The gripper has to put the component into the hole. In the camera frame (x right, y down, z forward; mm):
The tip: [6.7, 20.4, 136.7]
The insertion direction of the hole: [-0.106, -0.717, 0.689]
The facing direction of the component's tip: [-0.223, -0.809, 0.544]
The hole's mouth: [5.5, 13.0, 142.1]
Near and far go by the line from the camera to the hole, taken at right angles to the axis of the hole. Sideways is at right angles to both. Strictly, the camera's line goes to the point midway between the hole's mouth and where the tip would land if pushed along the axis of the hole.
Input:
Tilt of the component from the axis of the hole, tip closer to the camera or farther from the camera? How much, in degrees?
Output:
Closer, 10.6 deg
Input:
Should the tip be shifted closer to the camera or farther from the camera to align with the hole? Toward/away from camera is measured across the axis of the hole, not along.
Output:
Closer
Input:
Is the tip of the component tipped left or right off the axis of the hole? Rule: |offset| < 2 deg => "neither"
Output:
Left
